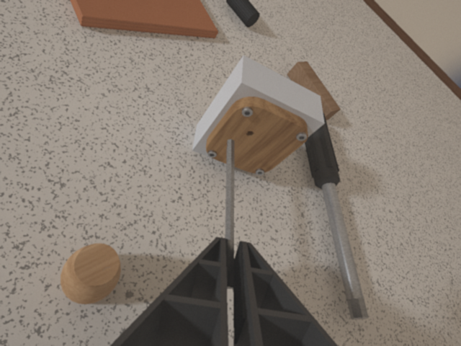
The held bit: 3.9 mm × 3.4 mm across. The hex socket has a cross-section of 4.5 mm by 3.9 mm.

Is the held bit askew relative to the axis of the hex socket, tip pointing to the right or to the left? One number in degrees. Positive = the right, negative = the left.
-3
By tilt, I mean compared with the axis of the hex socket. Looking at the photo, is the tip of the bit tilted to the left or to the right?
To the left.
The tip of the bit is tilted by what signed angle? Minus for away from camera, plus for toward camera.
+2°
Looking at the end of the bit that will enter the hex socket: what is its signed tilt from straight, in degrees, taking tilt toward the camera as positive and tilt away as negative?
2°
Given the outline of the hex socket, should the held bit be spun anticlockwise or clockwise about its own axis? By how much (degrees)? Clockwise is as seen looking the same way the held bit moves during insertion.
Unclear from this view: somewhere between 35° clockwise and 9° anticlockwise. A closer look or another angle would help.
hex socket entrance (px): (250, 133)
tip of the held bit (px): (230, 141)
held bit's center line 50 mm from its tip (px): (229, 241)
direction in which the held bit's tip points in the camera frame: [0.01, -0.85, 0.53]
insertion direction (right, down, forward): [0.07, -0.83, 0.56]
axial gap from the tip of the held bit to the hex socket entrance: 6.6 mm
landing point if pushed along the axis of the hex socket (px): (231, 130)
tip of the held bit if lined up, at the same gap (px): (249, 144)
